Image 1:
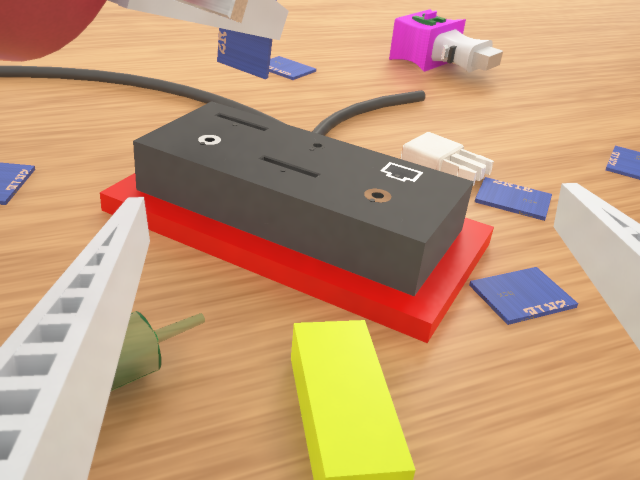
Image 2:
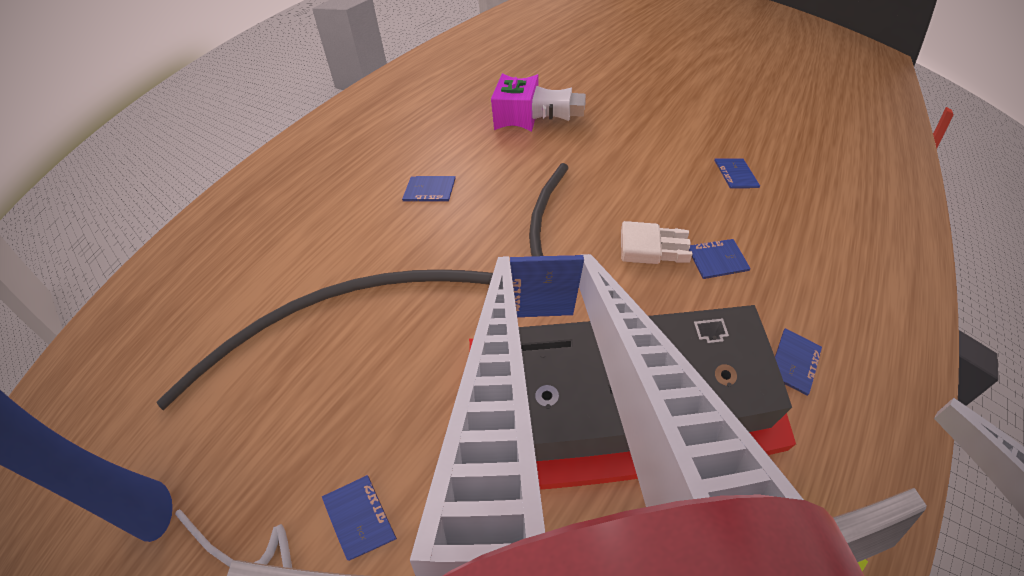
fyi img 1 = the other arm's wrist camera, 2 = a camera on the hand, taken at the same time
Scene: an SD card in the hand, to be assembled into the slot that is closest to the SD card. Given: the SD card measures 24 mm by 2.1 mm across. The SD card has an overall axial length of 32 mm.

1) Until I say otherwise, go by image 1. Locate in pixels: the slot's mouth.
(241, 121)
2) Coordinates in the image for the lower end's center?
(242, 70)
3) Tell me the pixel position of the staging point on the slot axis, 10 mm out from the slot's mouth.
(241, 99)
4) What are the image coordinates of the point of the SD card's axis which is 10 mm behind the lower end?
(244, 46)
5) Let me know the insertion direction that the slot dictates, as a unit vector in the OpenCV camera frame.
[-0.08, 0.83, 0.55]
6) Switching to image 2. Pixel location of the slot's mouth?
(541, 345)
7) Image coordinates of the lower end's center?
(541, 314)
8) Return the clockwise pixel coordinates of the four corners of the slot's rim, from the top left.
(511, 345), (571, 340), (572, 346), (512, 351)
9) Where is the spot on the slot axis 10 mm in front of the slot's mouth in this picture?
(541, 332)
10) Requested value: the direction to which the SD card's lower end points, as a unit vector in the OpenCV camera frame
[-0.01, 0.61, 0.79]
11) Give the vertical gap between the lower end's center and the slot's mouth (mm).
22.9 mm
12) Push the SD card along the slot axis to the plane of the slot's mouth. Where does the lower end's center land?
(541, 346)
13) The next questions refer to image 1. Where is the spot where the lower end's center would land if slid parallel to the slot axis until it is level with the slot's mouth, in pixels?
(240, 121)
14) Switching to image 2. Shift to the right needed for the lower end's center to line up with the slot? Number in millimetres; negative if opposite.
0.1
